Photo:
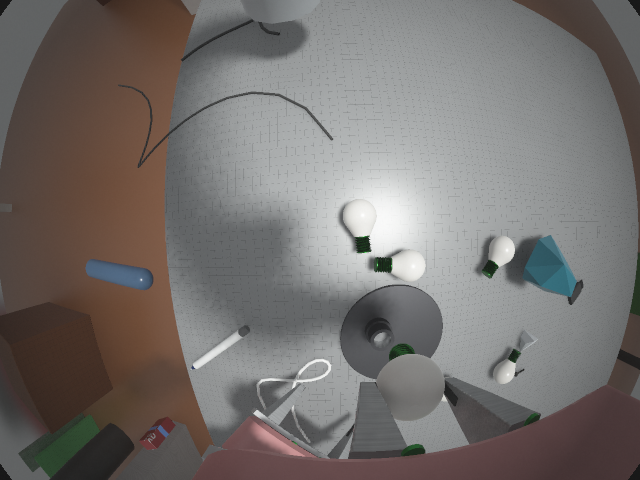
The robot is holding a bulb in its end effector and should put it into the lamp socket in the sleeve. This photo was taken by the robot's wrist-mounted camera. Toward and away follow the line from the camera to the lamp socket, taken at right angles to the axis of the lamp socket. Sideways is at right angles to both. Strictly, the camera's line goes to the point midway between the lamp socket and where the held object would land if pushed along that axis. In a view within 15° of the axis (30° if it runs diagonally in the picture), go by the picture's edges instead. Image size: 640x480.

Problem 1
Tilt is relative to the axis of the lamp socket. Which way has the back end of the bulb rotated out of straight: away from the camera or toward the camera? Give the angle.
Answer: Toward the camera, 5°
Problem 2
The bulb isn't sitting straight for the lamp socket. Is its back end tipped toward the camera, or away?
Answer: Toward
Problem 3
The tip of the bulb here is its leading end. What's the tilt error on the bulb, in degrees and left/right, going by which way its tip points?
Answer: 7° right
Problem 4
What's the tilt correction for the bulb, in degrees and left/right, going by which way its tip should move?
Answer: 7° left
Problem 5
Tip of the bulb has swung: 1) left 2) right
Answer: 2
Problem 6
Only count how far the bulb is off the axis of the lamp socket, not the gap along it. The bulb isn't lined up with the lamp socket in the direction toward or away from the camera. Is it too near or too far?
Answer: Too near
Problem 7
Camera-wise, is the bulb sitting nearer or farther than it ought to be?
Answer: nearer
